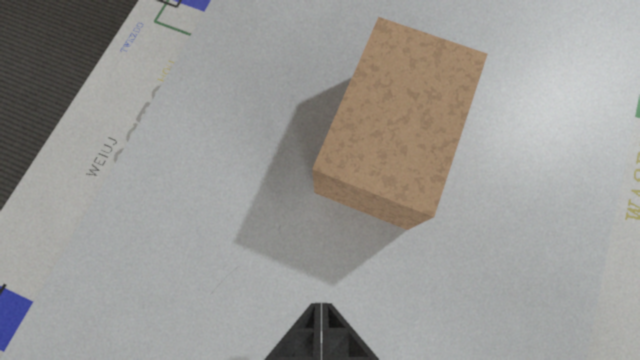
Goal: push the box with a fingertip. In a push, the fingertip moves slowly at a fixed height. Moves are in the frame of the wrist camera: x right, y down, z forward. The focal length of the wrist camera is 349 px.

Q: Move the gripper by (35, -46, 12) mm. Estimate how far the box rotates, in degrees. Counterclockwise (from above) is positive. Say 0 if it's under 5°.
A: 8

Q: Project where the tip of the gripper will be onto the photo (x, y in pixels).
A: (406, 189)

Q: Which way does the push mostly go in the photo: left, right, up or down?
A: up

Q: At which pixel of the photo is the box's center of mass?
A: (393, 129)

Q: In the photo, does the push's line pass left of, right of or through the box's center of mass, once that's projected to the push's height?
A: Right of it
